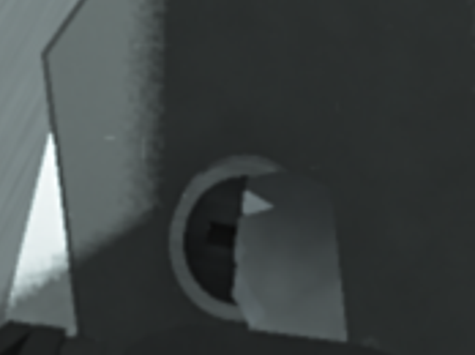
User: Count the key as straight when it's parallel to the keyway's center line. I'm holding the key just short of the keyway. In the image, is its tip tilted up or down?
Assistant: Up
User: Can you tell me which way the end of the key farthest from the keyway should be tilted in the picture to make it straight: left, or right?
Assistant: Right
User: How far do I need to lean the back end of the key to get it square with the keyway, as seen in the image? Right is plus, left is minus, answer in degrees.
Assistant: 2.1°
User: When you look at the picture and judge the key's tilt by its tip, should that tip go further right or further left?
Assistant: The tip should go further left.
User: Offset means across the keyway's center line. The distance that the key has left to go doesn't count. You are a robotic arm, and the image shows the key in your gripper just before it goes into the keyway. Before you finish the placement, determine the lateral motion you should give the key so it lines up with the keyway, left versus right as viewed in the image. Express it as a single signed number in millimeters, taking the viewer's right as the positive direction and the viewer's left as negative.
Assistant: -5 mm
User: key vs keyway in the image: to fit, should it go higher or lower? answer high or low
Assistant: low
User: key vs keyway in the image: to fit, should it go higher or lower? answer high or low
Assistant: low
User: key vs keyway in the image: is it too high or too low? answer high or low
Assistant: high
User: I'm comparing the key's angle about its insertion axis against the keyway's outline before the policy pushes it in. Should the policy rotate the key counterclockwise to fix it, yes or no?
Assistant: No.
